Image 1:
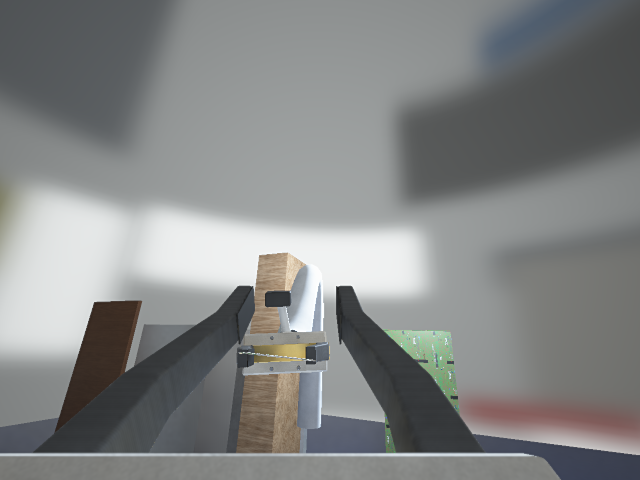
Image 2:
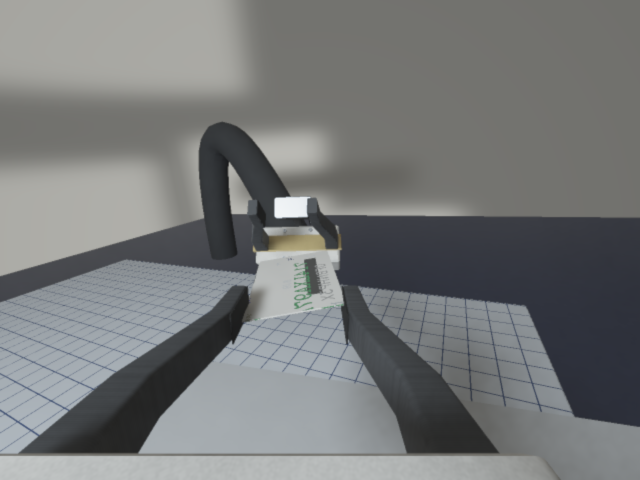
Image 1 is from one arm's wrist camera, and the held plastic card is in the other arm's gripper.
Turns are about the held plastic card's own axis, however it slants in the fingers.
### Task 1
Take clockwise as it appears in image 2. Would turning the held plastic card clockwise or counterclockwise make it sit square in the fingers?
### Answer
clockwise
